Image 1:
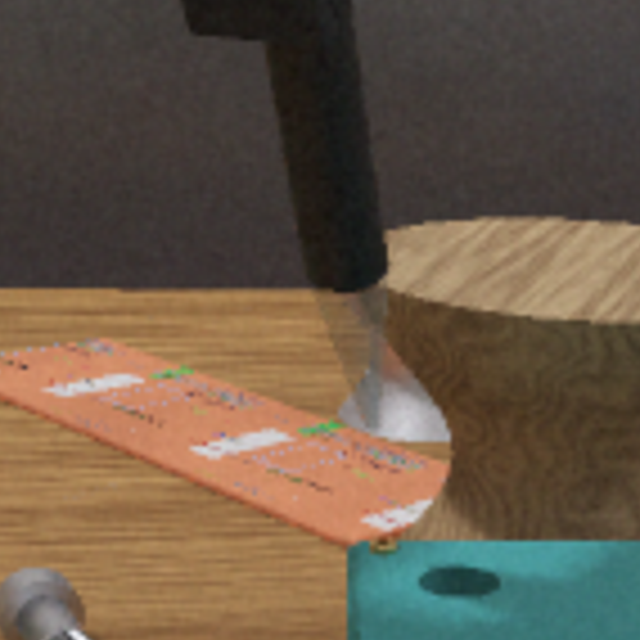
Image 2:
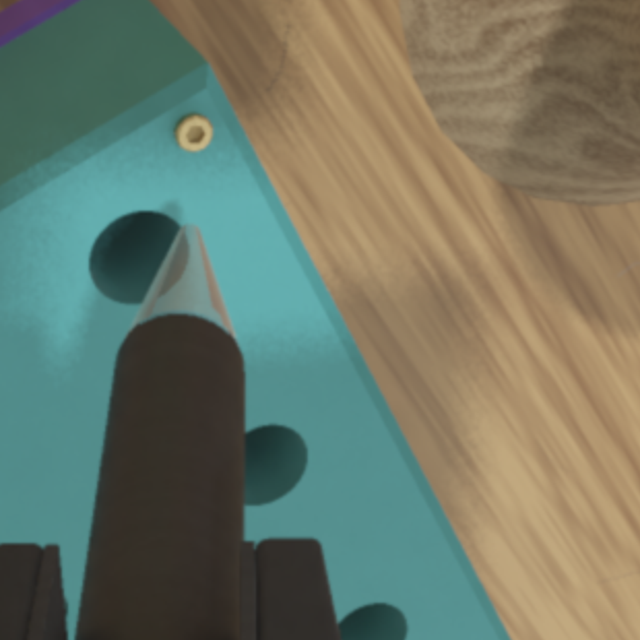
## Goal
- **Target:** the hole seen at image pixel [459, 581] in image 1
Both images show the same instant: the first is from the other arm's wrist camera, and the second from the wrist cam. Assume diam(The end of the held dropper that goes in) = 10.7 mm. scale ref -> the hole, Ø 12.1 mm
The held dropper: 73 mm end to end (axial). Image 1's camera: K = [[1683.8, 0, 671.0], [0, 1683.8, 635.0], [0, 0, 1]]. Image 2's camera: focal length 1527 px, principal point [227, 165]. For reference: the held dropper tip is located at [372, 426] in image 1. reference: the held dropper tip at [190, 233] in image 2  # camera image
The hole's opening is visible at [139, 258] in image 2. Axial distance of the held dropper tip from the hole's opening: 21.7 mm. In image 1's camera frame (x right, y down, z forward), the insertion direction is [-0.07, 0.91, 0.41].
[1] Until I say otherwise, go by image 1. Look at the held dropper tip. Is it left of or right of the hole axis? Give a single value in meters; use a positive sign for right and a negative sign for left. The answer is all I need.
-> -0.012
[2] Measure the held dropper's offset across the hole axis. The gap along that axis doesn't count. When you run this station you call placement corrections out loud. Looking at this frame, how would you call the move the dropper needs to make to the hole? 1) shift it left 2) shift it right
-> 2
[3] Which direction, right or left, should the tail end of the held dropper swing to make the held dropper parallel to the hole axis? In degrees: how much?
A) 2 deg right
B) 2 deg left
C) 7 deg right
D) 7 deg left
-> C
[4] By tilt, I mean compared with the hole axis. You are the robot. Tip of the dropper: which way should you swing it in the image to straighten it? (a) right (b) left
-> b
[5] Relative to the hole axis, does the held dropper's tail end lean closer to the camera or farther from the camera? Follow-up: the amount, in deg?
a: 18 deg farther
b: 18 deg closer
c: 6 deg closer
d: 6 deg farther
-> b
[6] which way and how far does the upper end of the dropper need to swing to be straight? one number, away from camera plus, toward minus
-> +18°
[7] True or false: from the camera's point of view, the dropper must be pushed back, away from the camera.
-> False
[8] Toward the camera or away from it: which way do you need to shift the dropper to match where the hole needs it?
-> Toward
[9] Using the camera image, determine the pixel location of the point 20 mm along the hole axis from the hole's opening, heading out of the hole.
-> [461, 451]
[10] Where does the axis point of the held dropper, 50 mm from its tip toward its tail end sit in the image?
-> [318, 92]
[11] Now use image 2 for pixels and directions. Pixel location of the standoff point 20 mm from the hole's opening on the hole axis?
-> [190, 340]
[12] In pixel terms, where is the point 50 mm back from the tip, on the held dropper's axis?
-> [166, 556]
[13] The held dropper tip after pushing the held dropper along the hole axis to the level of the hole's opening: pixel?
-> [132, 152]
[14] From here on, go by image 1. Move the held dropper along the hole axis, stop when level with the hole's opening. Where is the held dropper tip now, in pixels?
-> [373, 567]
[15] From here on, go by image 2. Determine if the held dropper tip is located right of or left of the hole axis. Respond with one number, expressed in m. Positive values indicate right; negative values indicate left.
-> 0.000
